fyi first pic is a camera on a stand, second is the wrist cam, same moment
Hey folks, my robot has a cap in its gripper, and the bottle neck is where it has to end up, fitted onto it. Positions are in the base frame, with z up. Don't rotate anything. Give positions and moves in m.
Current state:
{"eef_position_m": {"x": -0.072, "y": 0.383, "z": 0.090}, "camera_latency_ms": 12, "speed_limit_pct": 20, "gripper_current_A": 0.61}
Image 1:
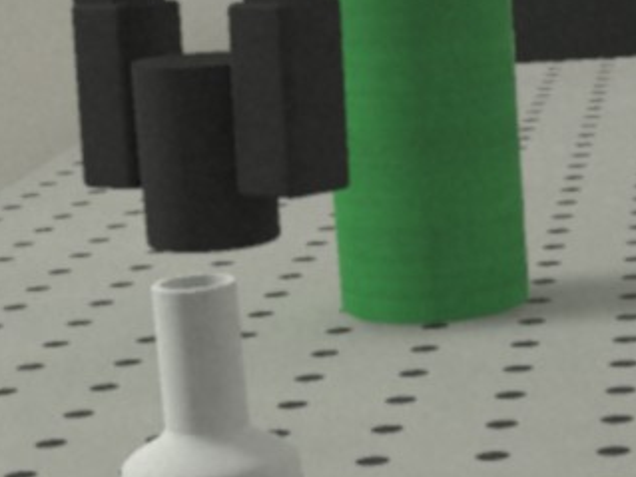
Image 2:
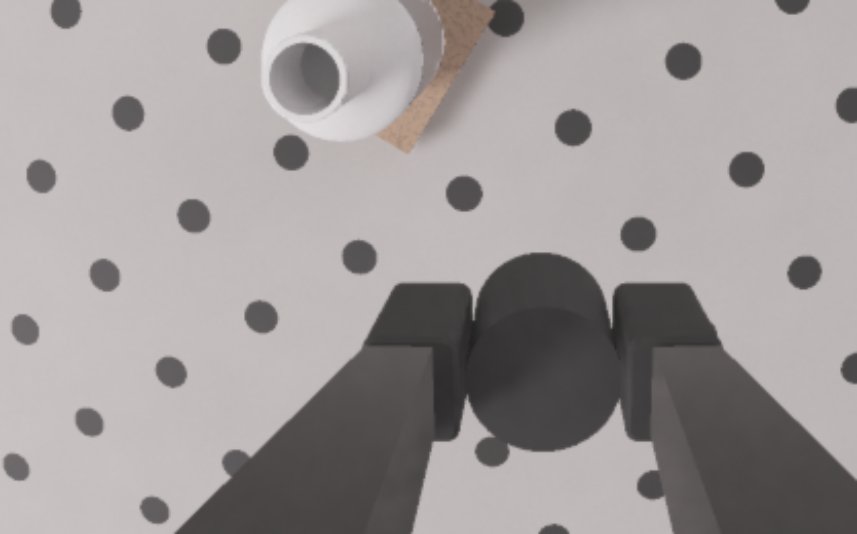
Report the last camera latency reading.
12 ms
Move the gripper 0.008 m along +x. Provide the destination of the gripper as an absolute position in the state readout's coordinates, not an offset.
{"x": -0.064, "y": 0.383, "z": 0.090}
